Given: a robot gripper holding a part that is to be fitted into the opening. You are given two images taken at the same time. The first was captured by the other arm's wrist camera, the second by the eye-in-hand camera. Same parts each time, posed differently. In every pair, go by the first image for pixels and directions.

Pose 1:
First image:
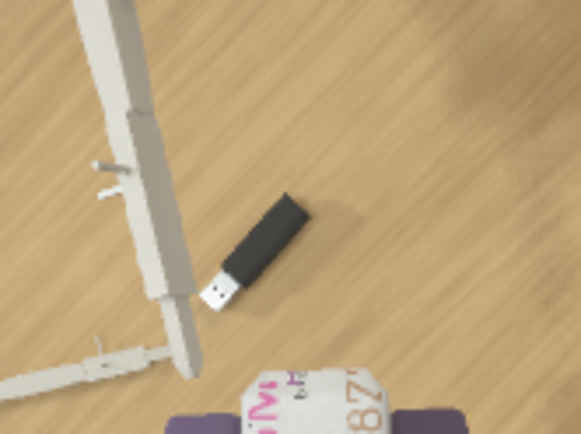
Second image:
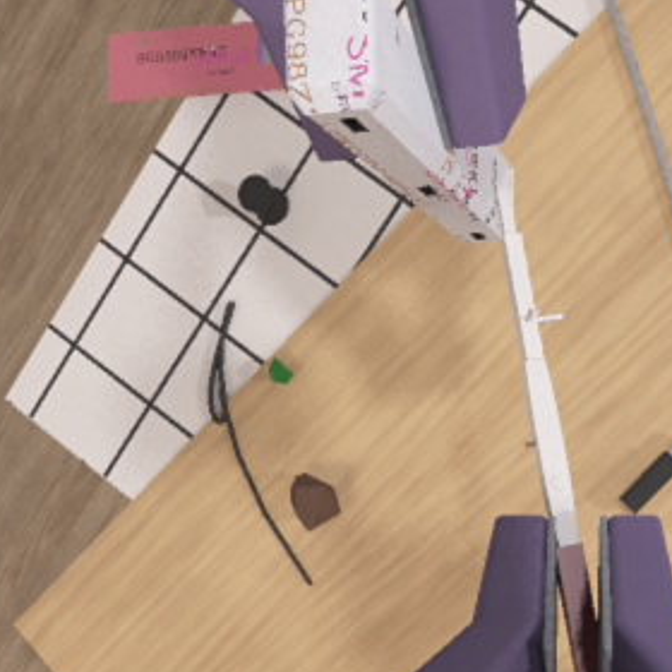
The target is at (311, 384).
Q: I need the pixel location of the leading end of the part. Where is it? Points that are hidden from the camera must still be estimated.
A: (192, 378)
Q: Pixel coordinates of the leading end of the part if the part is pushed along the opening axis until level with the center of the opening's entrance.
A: (193, 386)

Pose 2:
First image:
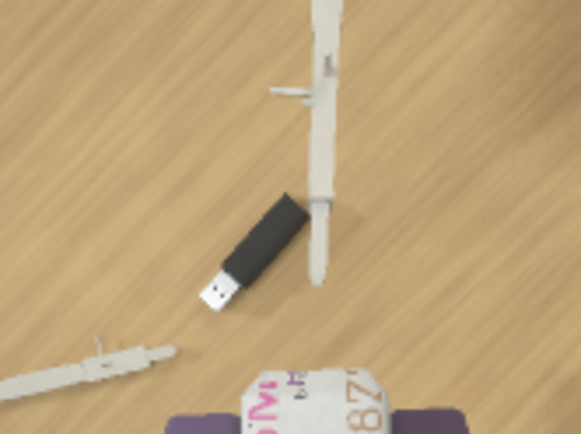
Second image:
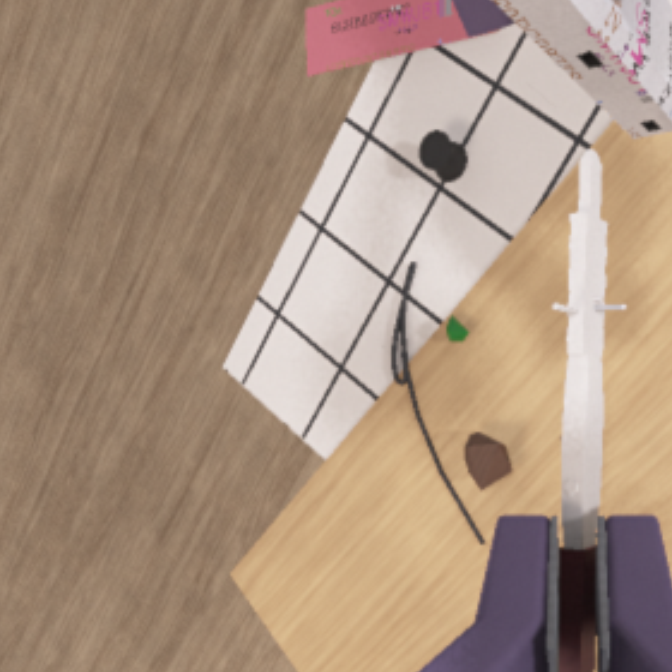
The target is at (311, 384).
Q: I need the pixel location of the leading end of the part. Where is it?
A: (317, 286)
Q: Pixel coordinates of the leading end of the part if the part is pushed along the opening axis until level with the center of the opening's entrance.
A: (319, 385)

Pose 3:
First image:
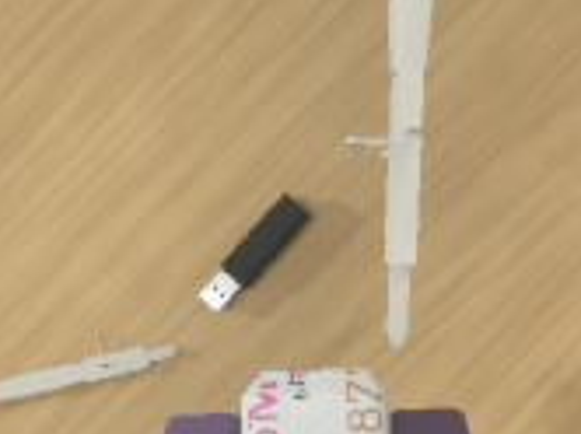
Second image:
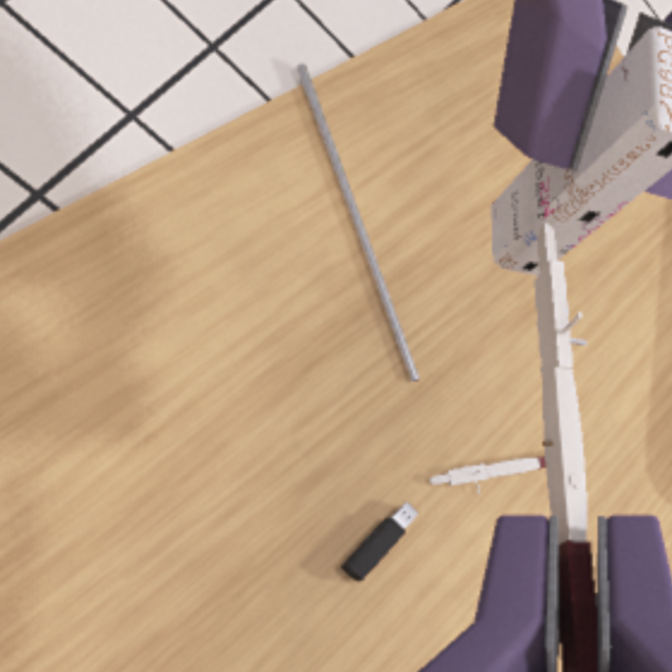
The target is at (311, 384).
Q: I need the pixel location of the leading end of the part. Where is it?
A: (396, 347)
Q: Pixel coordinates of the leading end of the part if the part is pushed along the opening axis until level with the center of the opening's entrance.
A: (396, 382)

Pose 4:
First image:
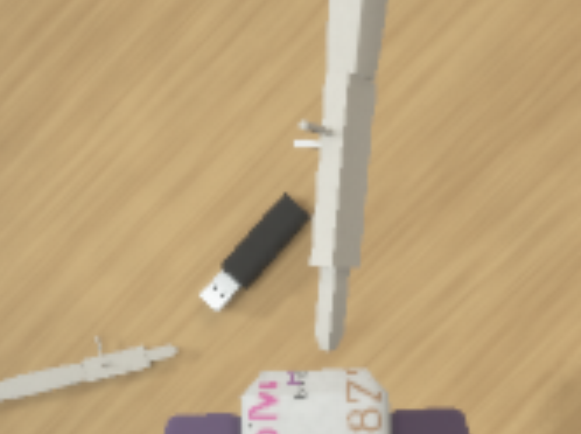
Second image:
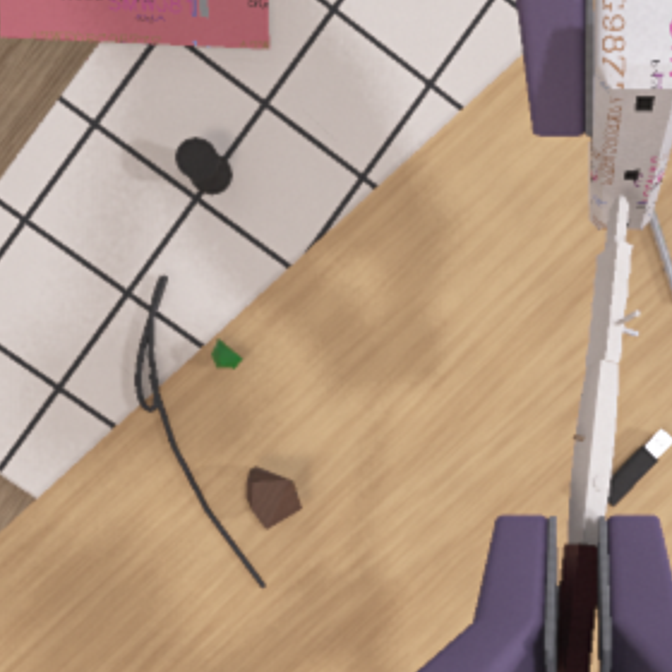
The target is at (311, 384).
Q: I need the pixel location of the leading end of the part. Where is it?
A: (328, 350)
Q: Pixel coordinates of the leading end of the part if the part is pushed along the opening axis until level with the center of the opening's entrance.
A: (329, 383)

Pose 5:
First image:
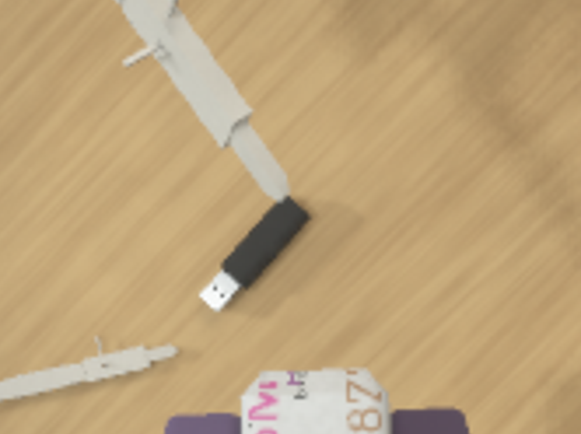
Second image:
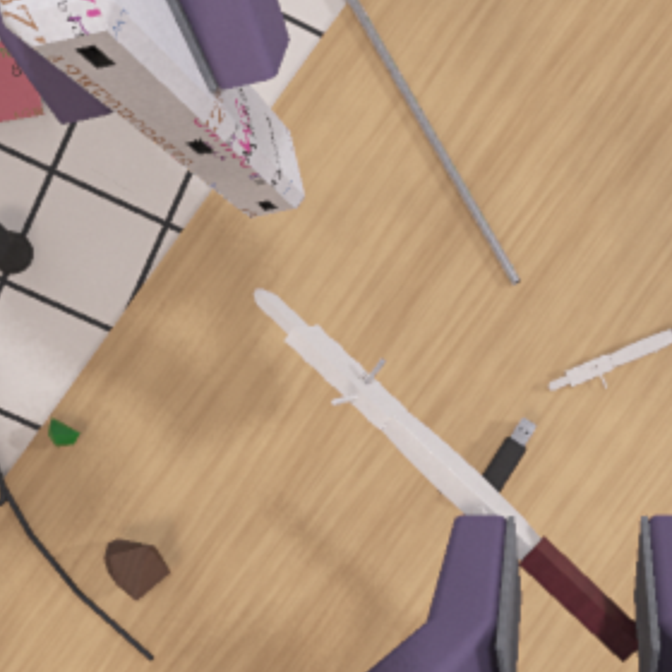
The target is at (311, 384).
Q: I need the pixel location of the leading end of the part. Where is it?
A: (285, 197)
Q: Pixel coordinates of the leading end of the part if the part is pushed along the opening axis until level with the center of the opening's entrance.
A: (289, 386)
